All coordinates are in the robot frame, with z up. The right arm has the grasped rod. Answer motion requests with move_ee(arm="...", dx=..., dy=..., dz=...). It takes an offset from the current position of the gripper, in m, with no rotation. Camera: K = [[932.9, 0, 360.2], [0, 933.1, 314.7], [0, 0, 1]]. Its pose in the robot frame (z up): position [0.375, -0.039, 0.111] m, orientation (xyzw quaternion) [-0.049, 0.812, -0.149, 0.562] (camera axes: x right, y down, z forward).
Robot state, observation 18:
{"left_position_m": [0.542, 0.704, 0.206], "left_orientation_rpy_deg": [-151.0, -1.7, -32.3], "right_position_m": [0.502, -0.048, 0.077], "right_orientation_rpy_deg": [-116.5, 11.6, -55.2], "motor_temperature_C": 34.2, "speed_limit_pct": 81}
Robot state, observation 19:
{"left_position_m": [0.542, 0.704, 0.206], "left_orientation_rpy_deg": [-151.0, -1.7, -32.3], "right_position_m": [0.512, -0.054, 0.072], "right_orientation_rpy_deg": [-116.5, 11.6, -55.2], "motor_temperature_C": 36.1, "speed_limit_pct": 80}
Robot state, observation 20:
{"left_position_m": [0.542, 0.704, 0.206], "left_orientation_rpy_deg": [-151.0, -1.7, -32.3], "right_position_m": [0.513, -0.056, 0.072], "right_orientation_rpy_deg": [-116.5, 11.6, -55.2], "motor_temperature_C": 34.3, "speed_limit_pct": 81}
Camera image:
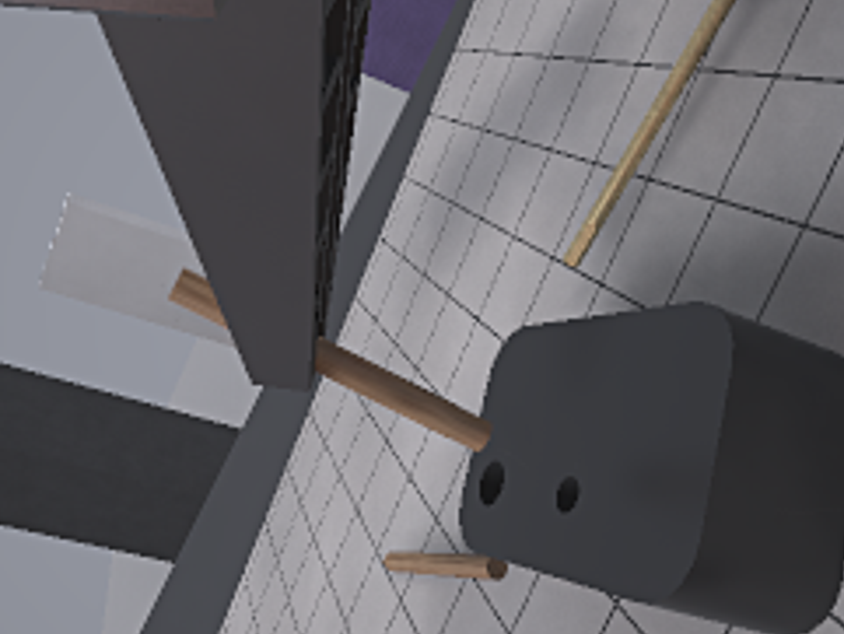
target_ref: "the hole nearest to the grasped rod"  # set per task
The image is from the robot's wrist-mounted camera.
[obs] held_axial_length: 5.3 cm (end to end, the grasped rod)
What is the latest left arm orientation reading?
[-151.0, -1.7, -32.3]
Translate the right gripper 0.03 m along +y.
move_ee(arm="right", dx=0.000, dy=0.030, dz=0.000)
